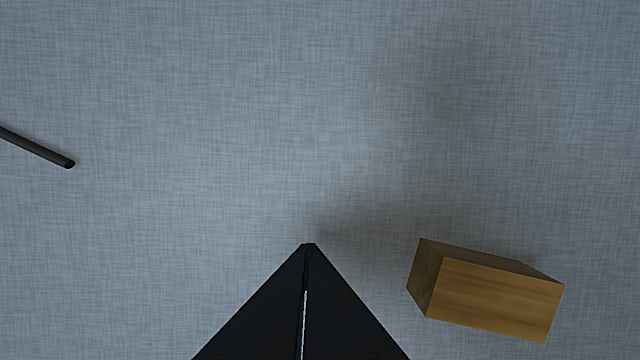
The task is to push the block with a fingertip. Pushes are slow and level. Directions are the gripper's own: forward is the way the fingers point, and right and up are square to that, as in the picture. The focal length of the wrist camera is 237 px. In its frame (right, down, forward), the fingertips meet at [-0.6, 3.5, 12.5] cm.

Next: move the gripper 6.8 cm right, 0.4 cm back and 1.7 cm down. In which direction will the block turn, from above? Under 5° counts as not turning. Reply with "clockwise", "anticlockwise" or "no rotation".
no rotation

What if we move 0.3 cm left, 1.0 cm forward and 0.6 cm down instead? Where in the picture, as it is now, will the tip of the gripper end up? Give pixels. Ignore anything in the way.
[304, 246]
